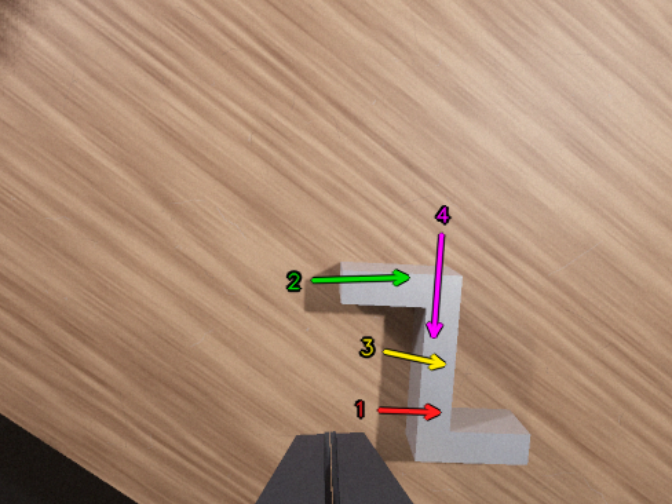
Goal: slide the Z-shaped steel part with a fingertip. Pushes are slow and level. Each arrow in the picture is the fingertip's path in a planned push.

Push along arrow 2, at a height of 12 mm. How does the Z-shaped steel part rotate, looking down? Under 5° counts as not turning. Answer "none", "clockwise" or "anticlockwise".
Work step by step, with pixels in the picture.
The push goes from [313, 280] to [406, 277].
In the picture, it goes mostly right.
The center of mass is at [431, 360].
The push's line passes above the center of mass.
Pushing right, above the center of mass, turns it clockwise.
Answer: clockwise
